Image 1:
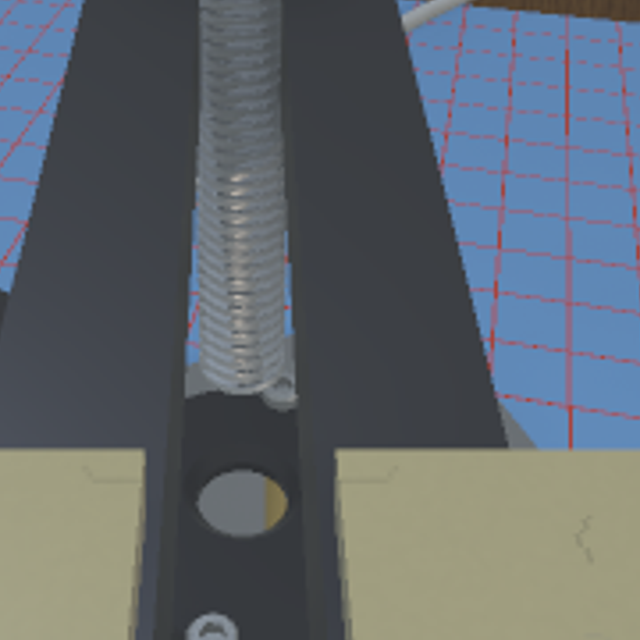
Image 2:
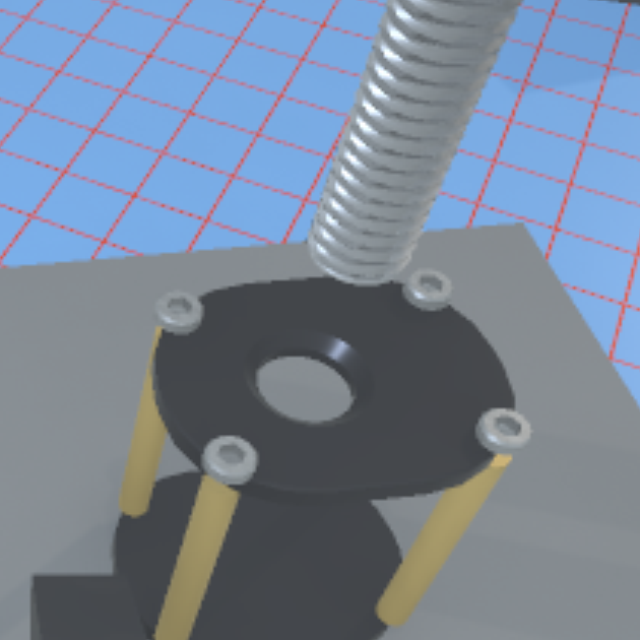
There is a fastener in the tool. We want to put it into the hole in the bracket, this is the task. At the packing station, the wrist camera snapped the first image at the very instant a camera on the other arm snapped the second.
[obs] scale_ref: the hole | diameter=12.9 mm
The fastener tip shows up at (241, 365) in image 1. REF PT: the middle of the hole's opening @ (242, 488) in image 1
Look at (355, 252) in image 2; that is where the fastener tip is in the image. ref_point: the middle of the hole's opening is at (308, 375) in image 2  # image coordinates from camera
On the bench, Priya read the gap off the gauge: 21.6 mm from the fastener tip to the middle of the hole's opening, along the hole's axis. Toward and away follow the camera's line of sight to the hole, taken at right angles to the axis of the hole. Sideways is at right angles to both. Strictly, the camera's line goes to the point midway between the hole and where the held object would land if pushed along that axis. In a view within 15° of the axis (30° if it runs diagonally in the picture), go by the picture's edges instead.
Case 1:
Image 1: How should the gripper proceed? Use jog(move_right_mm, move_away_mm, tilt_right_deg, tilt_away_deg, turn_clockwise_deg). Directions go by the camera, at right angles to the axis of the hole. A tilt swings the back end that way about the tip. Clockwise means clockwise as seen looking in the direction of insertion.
jog(0.2, -0.1, 0, 0, 0)
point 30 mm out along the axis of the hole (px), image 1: (243, 316)
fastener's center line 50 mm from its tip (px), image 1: (241, 40)
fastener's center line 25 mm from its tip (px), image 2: (428, 63)
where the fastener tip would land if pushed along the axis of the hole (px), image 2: (308, 376)
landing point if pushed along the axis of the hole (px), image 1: (241, 488)
